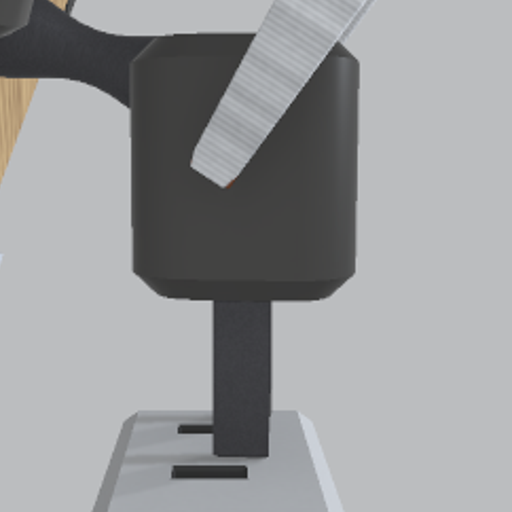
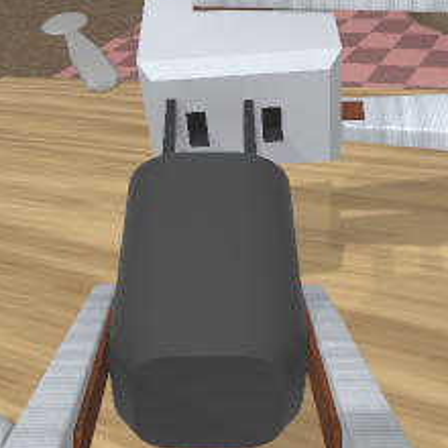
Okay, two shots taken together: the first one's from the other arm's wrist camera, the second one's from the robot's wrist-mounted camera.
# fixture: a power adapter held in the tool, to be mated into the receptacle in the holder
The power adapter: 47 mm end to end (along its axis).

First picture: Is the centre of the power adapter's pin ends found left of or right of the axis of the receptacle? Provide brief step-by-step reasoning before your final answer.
Leading end at [244, 434], receptacle at [210, 448]
Gap along the axis ≈ 0.2 mm
Pushed straight in, it lands at [244, 436]
Its miss has a component of 34.0 px right
Scale that way ≈ 8.39 px/mm
Offset = 34.0 / 8.39 = 4.1 mm
Answer: right

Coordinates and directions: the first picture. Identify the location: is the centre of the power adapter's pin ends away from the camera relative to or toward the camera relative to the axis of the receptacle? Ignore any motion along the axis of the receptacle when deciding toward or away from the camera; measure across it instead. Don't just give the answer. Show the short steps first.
The first picture: leading end at [244, 434], receptacle at [210, 448]
The second picture: leading end at [209, 111], receptacle at [234, 127]
Let g be the gap along the axis, d the offset away from the first picture's camera, and s the offset to the right in the first picture
s ≈ 4.1 mm
In the first picture it looks 1.6 mm out along the axis: 0.92 g + 0.38 d - 0.01 s = 1.6
In the second picture it looks -4.1 mm across the axis (right is positive): -1.0 d - 0.03 s = -4.1
Solving: g = 0.1 mm, d = 4.0 mm
Answer: away

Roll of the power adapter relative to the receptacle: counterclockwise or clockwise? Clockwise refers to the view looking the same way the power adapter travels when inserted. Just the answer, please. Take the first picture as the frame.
clockwise
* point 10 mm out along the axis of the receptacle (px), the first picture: [210, 365]
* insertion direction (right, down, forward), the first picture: [0.00, 1.00, 0.10]
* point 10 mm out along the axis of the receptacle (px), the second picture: [236, 173]
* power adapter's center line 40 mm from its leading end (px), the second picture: [208, 347]
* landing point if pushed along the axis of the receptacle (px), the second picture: [209, 111]
